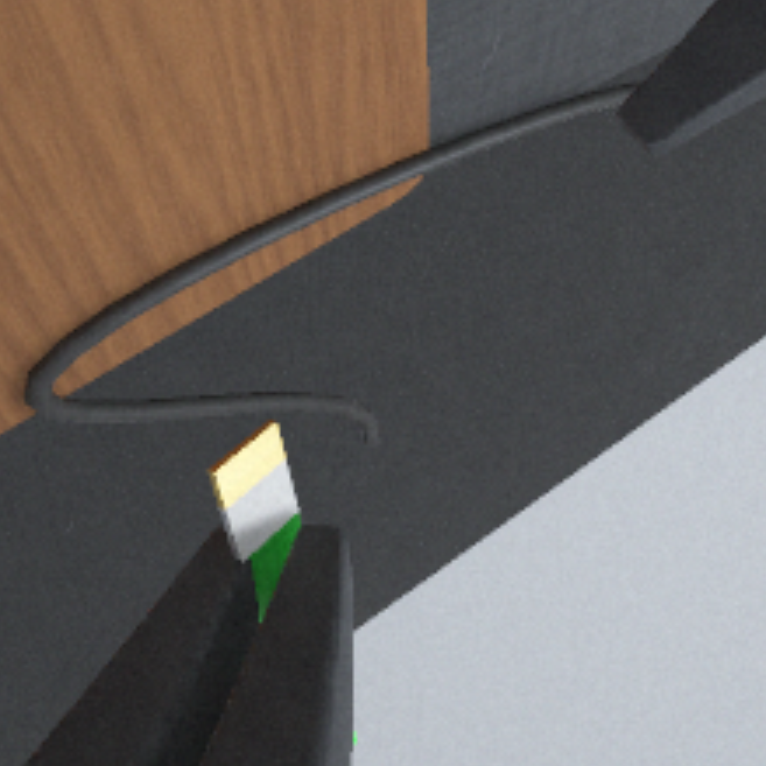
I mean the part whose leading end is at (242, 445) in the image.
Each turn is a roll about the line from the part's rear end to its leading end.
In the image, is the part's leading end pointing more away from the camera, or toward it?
toward

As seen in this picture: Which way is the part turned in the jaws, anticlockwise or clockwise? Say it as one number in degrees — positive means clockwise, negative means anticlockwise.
+28
